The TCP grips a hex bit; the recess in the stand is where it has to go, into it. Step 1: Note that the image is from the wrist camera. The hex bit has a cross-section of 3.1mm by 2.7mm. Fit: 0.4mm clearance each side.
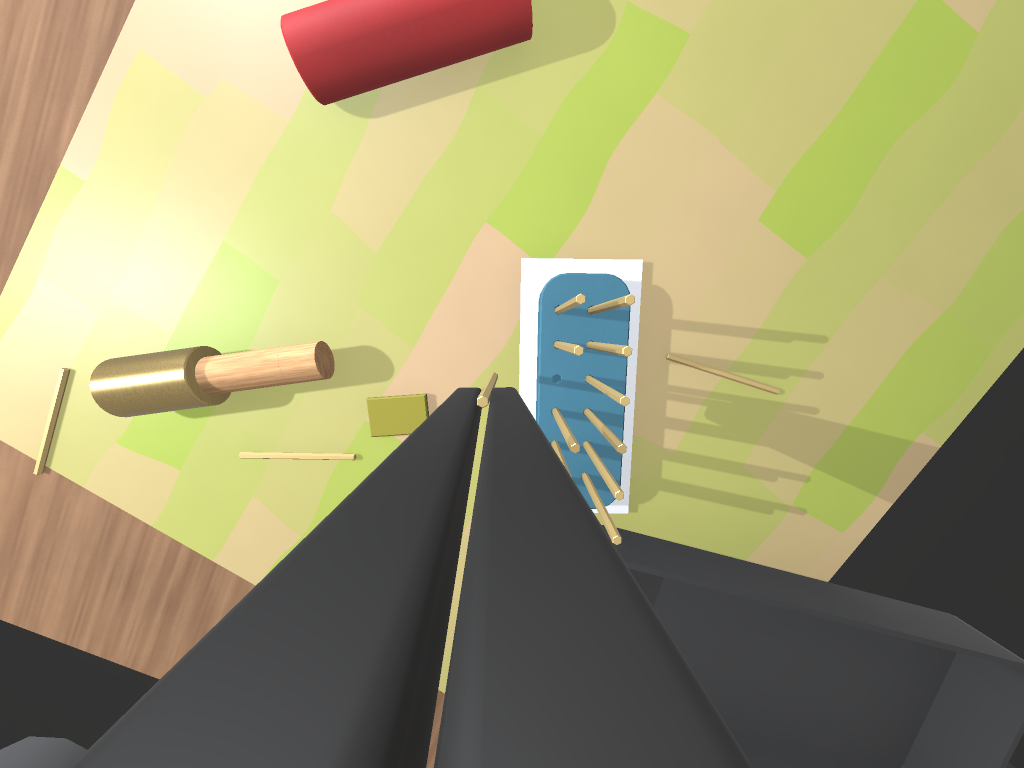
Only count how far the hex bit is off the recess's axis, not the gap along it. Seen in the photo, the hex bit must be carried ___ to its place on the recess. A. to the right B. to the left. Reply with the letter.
A
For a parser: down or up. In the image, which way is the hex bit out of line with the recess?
up
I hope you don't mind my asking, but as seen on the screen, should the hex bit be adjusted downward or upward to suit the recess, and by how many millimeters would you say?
Downward, 2.6 mm
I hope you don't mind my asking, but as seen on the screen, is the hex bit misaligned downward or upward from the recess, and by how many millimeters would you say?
Upward, 2.6 mm
